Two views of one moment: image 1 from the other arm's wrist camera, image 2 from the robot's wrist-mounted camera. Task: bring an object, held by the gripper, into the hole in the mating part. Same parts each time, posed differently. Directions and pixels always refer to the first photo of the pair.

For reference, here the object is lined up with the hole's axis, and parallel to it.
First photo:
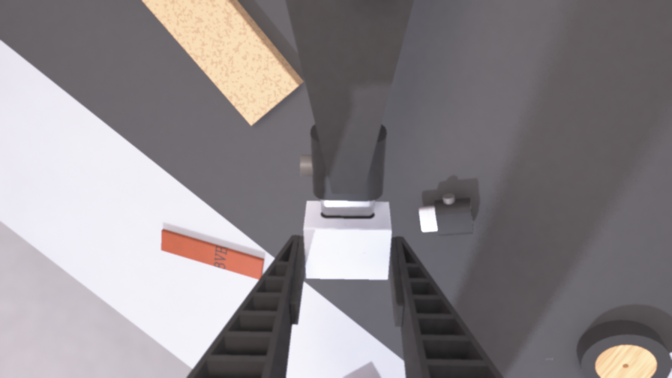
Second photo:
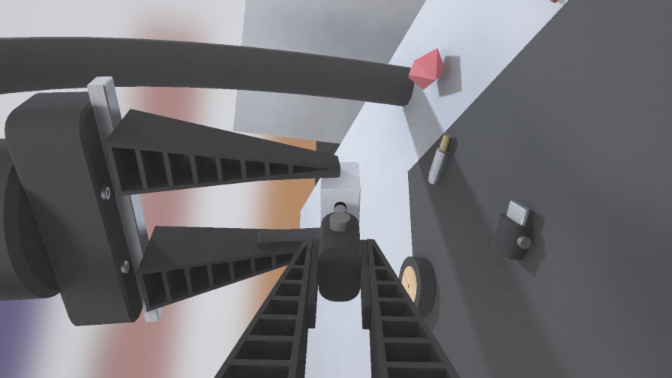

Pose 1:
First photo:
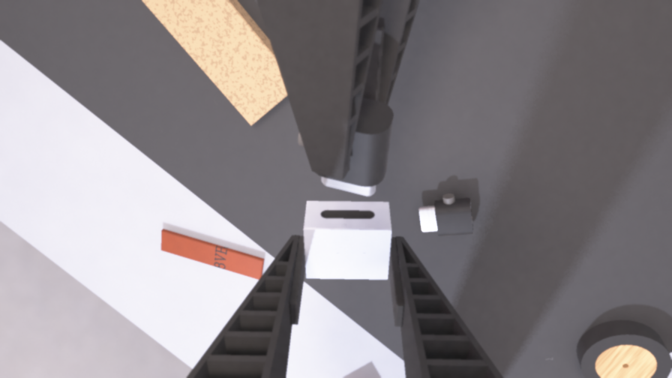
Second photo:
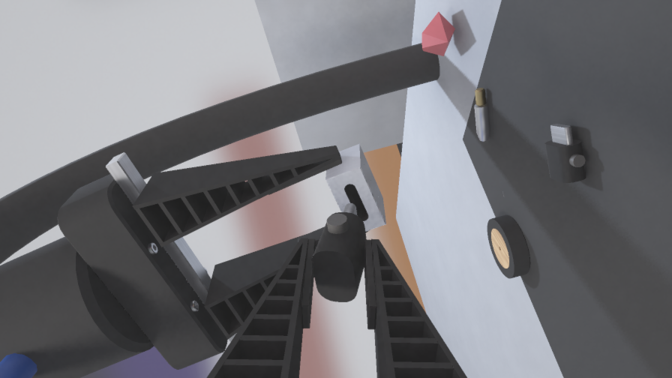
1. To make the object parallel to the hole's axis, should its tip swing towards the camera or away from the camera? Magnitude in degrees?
Towards, 13.3°

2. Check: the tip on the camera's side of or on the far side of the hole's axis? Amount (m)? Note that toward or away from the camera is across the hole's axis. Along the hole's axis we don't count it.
Camera's side, 0.0018 m

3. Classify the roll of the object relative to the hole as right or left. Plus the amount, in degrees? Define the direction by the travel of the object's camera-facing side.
Left, 16.1°

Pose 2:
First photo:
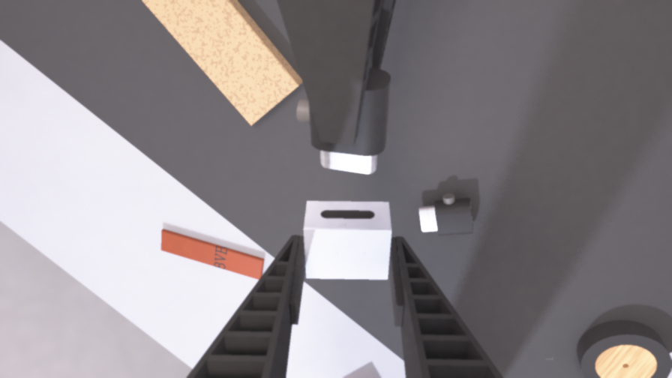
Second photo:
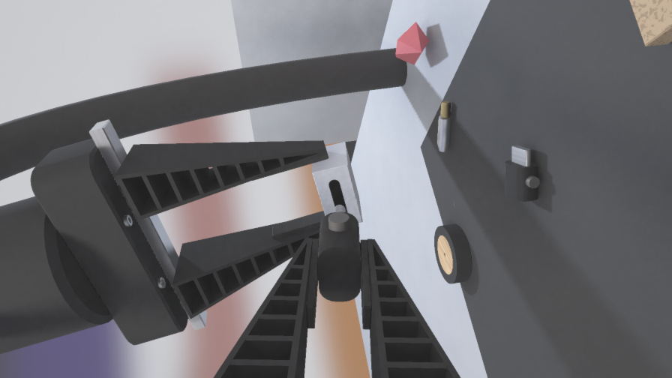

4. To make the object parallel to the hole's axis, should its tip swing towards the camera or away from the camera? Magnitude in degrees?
Towards, 2.6°

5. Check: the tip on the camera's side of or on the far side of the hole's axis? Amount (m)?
0.0000 m

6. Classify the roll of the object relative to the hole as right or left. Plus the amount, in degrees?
Left, 12.5°

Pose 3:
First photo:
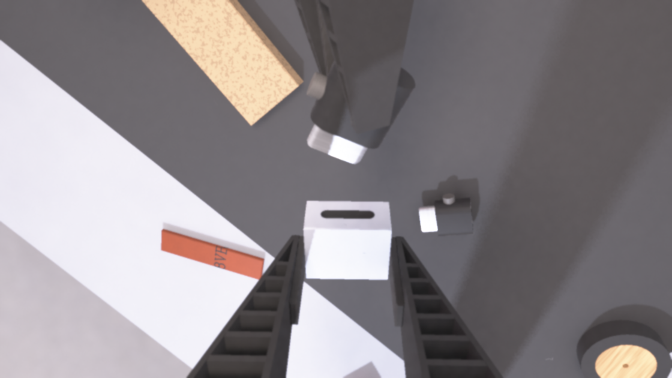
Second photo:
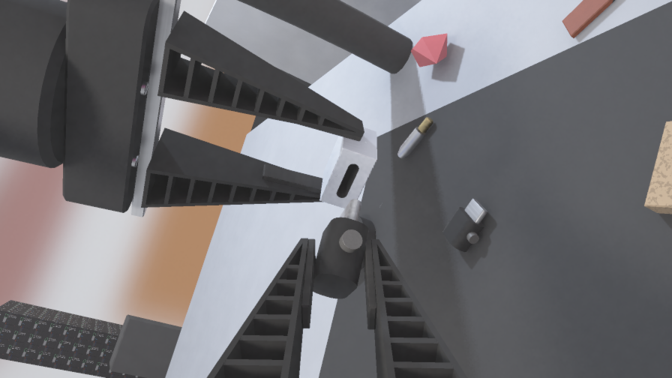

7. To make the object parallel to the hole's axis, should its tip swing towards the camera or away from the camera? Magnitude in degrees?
Towards, 2.5°

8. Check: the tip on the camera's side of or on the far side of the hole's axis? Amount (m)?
Far side, 0.0004 m

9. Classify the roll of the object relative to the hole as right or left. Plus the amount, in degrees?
0.0°
